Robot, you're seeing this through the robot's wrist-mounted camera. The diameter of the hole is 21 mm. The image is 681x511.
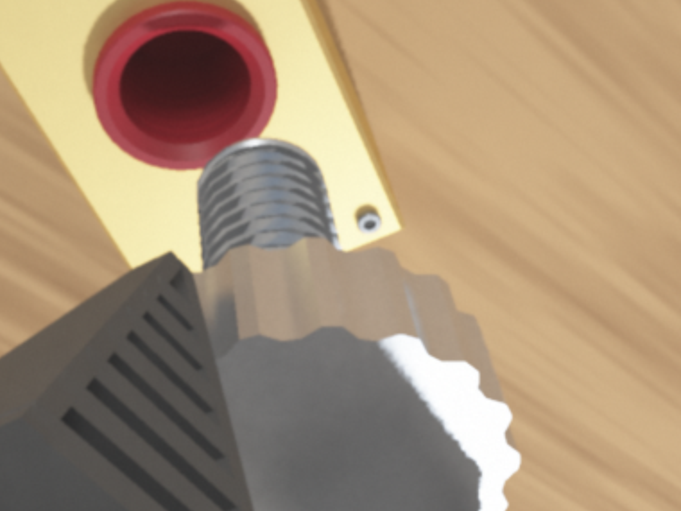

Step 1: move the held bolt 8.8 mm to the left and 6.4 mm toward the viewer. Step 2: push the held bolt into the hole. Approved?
Yes. It's already straight, so go ahead.
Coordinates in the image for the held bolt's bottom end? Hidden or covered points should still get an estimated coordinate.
(261, 190)
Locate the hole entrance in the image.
(186, 95)
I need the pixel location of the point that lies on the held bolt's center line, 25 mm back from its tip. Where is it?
(277, 297)
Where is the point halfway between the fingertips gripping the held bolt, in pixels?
(290, 401)
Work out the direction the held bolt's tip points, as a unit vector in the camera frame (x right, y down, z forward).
[-0.11, -0.60, 0.79]
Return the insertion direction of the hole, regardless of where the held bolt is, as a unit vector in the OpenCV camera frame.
[-0.14, -0.60, 0.79]
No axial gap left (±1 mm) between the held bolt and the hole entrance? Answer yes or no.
no
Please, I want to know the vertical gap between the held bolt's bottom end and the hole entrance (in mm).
19.6 mm
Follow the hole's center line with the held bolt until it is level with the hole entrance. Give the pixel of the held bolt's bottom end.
(246, 120)
